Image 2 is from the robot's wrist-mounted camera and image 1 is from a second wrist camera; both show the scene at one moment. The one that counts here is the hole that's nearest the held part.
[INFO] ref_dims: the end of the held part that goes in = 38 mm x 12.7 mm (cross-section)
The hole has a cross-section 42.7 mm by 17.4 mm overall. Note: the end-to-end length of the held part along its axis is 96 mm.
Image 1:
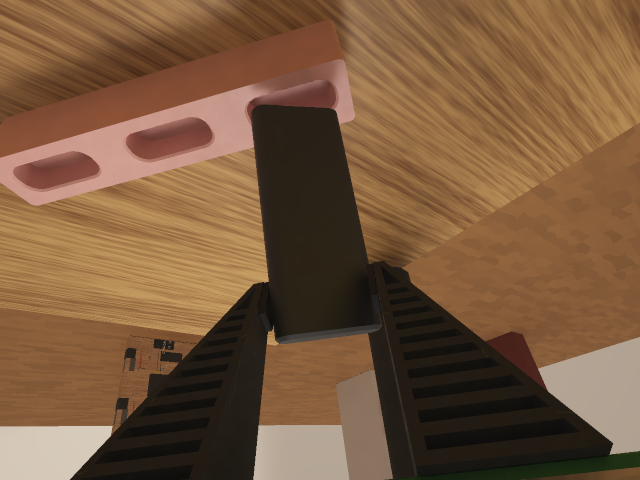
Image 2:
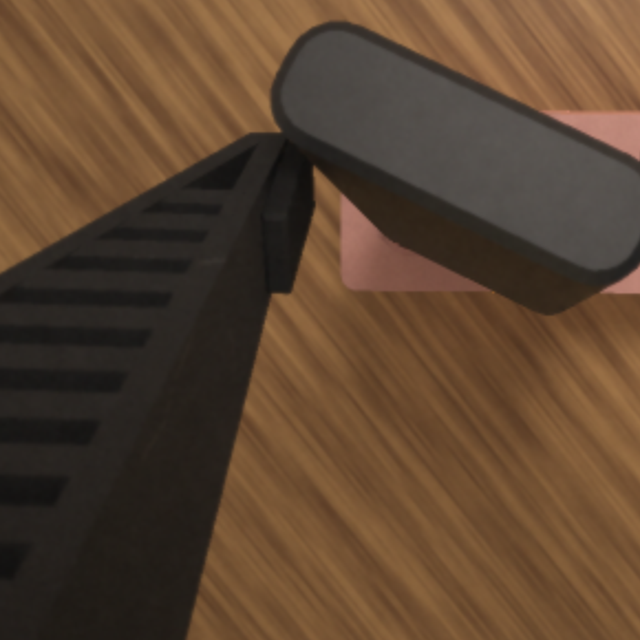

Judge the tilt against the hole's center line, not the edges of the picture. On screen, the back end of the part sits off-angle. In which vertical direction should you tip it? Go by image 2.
Down
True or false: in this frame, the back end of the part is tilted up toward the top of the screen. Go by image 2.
True
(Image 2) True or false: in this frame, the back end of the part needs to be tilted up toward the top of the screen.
False
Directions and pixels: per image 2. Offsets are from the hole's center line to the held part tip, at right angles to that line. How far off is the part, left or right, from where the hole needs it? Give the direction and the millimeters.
2 mm left
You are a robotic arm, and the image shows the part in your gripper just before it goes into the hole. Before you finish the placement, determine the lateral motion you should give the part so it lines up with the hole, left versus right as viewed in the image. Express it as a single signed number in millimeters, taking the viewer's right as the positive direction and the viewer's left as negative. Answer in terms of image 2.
+2 mm
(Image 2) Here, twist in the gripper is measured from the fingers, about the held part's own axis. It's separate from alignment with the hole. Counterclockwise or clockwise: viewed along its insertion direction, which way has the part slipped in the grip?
It has slipped clockwise in the grip.
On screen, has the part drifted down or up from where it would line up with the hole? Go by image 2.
Down
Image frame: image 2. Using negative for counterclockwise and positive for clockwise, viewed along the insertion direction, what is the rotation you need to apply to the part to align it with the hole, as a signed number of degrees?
-26°
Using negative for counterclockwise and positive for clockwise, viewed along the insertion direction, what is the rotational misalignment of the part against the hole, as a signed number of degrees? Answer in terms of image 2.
+26°
